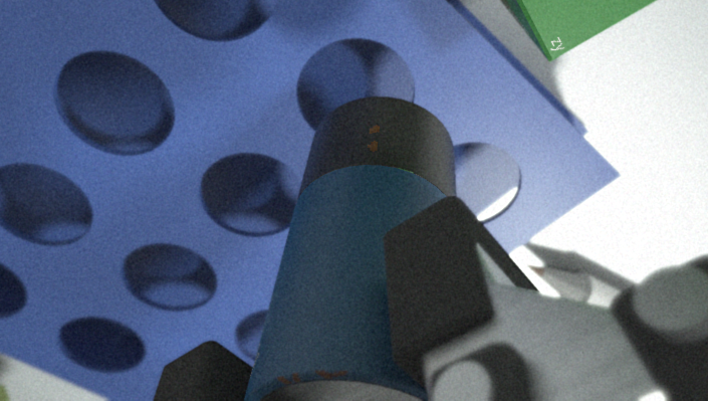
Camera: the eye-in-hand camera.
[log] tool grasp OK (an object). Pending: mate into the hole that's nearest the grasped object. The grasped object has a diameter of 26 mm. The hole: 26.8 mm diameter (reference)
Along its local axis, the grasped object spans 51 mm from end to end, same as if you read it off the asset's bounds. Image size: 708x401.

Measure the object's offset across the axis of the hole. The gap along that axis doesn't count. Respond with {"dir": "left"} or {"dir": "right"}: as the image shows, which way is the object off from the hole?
{"dir": "right"}

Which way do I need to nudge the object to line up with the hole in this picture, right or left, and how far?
Left, 4.4 mm

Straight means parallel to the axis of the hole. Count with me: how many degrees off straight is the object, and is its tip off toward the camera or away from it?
6 degrees, toward the camera.

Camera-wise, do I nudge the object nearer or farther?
farther

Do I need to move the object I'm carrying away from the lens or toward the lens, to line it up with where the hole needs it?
I need to move it away from the lens.

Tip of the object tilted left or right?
Right

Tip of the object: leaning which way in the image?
Right
